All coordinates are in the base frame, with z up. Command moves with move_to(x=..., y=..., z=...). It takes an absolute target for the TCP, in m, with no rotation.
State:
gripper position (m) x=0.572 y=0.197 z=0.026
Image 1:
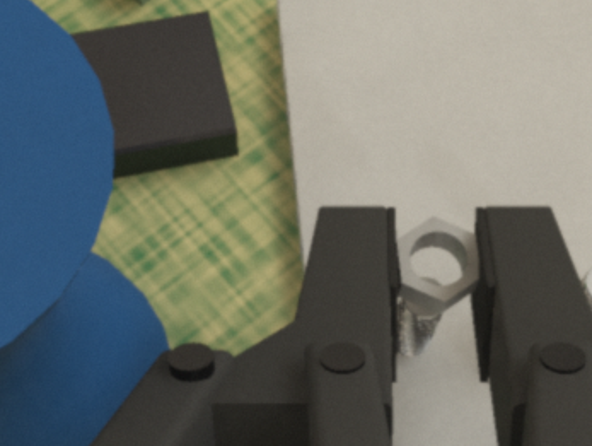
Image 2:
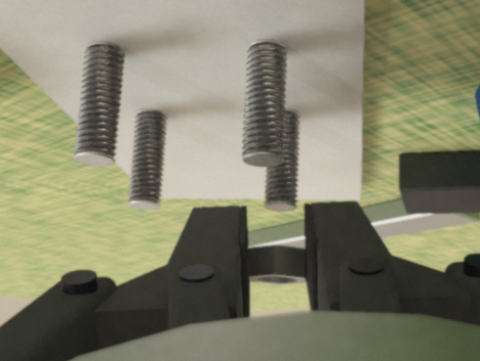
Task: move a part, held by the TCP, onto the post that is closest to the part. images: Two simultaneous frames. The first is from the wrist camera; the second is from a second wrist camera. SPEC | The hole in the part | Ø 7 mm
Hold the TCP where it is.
move_to(x=0.572, y=0.197, z=0.026)
